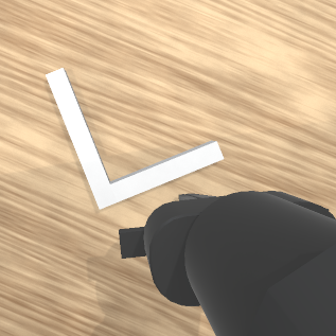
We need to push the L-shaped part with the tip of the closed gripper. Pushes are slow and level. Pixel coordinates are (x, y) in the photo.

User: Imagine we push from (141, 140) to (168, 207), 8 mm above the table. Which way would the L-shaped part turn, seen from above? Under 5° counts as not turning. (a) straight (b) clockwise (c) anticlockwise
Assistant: b
